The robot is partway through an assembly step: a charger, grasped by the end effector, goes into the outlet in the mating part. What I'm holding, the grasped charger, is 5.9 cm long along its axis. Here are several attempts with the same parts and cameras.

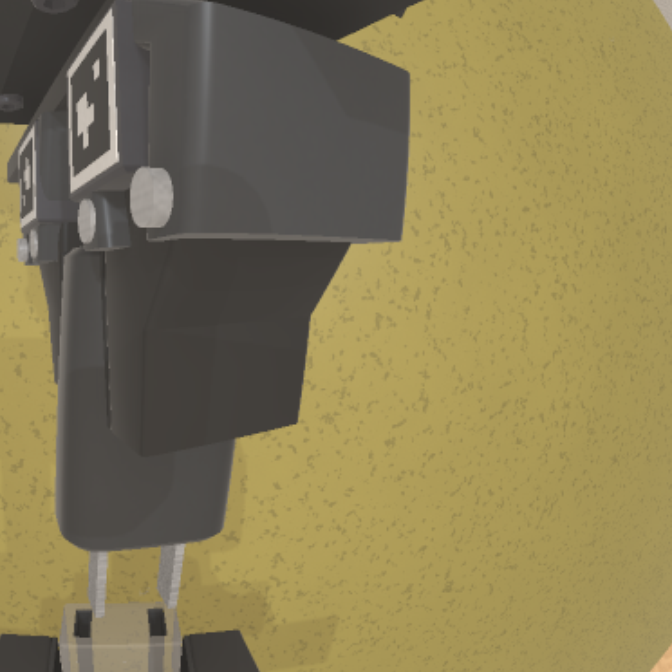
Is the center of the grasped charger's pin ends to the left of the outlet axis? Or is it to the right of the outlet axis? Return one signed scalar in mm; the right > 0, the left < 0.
+2.0
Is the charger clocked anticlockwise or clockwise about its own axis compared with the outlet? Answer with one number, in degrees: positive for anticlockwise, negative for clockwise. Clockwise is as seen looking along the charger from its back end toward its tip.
+14

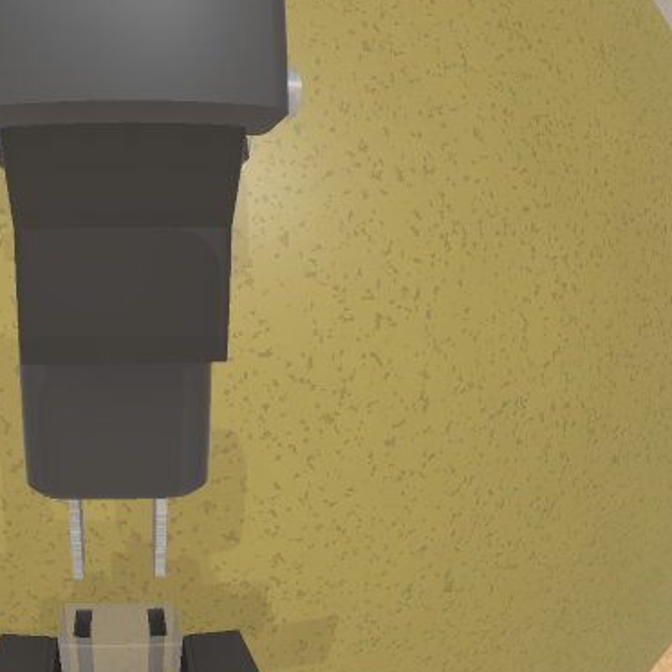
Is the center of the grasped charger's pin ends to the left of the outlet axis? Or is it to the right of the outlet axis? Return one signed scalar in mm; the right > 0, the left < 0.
0.0
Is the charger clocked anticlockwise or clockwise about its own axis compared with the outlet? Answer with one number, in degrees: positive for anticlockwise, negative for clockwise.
0

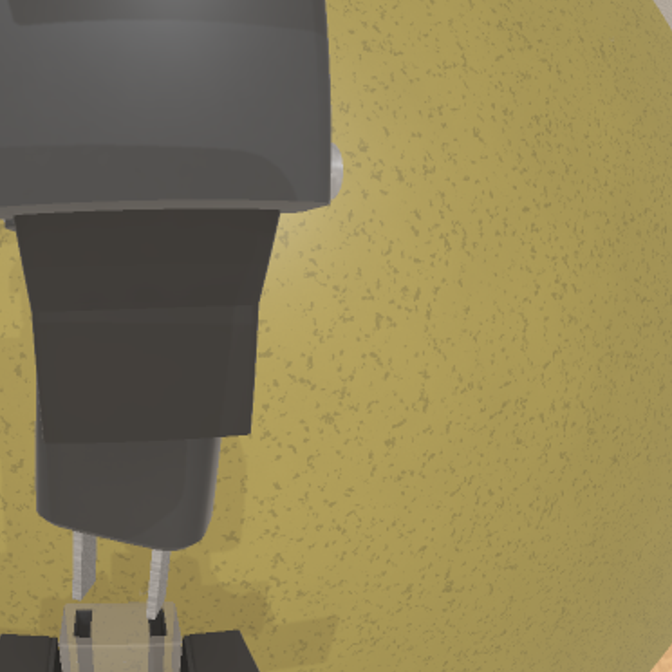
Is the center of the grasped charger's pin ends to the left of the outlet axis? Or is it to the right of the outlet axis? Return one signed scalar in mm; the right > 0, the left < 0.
-0.1
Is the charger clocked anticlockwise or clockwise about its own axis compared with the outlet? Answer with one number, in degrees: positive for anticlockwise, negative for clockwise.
-21

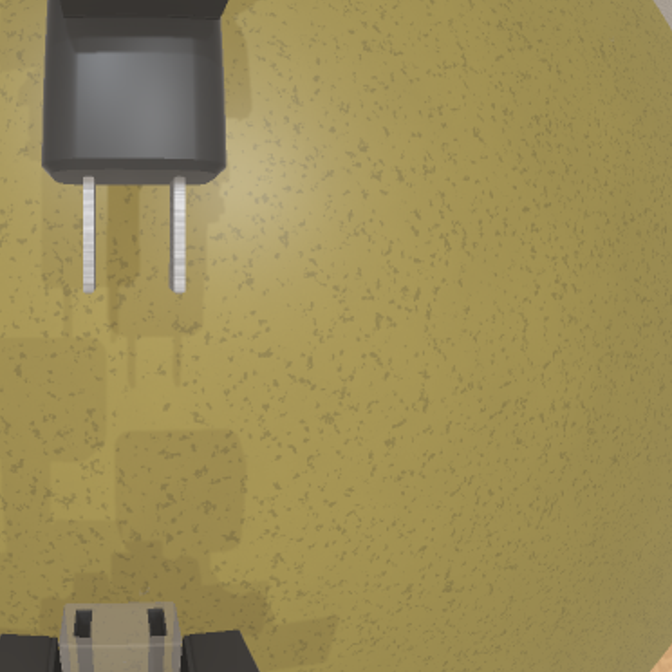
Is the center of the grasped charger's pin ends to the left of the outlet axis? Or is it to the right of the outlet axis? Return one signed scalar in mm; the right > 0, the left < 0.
+2.6
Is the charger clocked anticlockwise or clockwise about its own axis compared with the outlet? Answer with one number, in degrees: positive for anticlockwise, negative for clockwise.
0

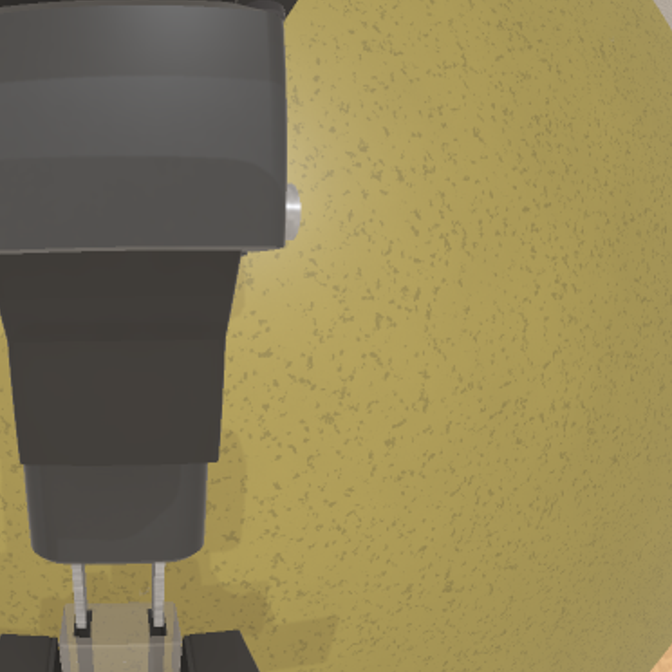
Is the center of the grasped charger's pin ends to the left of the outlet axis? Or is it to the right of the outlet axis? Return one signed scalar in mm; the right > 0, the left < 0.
0.0
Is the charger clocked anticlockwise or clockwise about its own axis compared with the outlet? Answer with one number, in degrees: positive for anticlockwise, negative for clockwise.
0

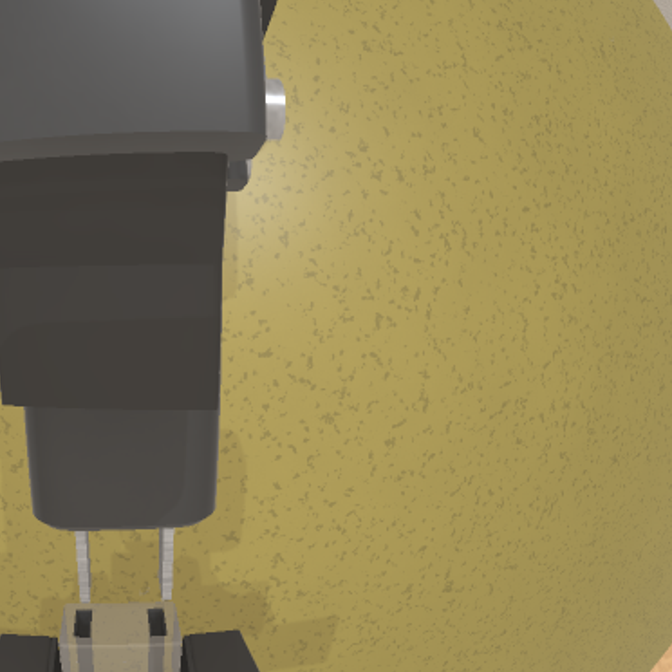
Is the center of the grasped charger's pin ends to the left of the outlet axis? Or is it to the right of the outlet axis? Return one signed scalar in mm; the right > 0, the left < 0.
+1.0
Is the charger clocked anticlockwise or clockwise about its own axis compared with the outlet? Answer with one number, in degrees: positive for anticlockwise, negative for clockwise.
+1

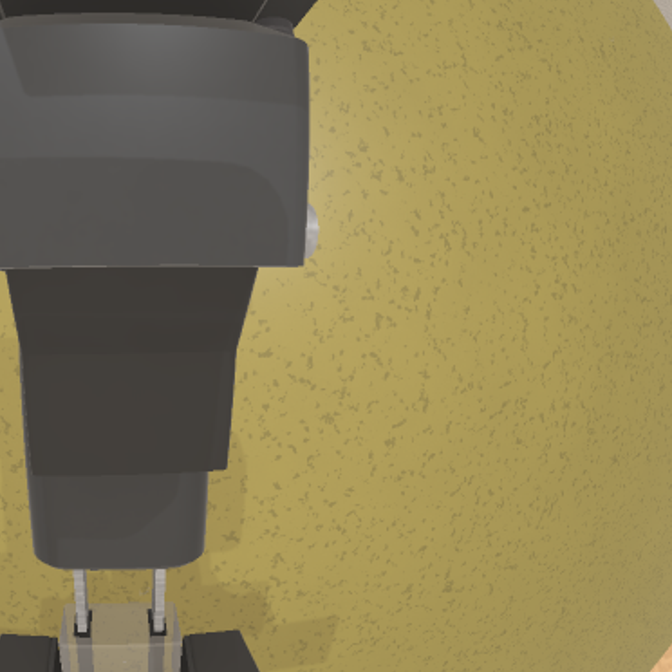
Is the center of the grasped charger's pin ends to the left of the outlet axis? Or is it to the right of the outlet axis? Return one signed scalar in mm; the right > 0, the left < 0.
+0.1
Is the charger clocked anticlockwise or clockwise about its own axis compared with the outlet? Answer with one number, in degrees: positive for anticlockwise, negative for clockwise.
0

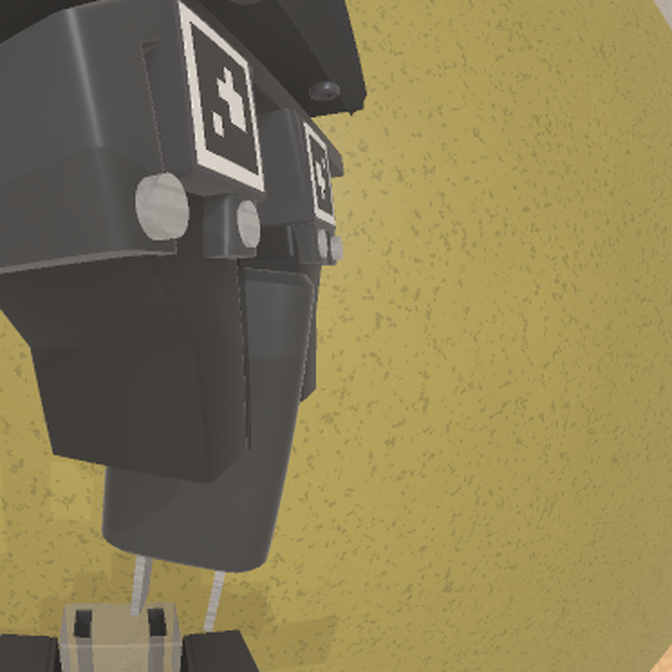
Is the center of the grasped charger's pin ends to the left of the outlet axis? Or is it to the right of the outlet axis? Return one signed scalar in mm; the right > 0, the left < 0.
+9.3
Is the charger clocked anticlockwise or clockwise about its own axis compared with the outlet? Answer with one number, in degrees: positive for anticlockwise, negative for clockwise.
-19
